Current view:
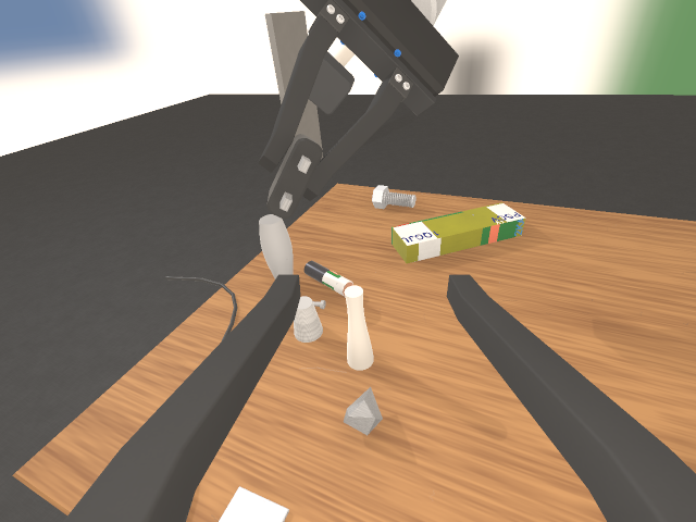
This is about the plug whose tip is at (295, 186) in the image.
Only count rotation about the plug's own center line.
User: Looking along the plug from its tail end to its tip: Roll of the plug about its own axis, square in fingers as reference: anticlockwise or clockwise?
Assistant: Clockwise
